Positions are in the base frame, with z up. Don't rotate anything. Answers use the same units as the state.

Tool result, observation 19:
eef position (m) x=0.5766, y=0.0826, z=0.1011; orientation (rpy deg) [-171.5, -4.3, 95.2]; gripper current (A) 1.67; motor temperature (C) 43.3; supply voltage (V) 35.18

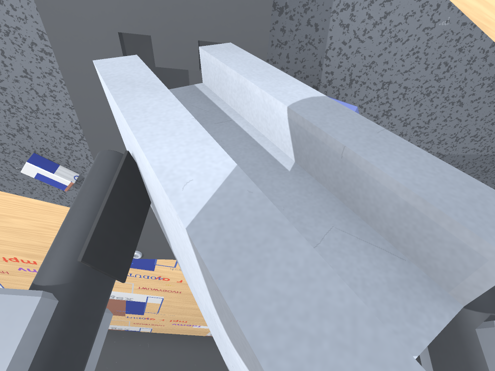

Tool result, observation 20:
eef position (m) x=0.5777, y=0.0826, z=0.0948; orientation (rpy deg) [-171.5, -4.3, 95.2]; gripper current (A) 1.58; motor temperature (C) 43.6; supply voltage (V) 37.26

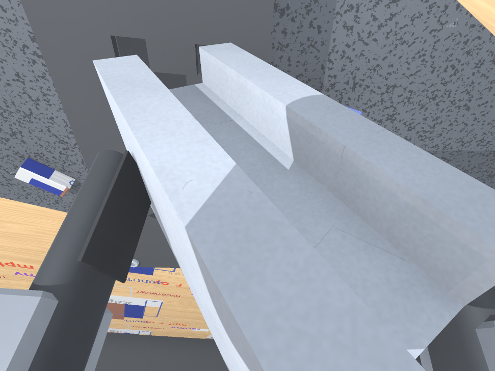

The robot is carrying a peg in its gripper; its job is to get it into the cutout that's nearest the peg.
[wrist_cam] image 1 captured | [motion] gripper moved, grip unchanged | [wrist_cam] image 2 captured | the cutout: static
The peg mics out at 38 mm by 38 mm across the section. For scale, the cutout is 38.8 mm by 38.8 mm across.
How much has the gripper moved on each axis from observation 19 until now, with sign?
x=0.0011, y=0.0000, z=-0.0063
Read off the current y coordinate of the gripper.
0.0826
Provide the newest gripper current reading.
1.58 A
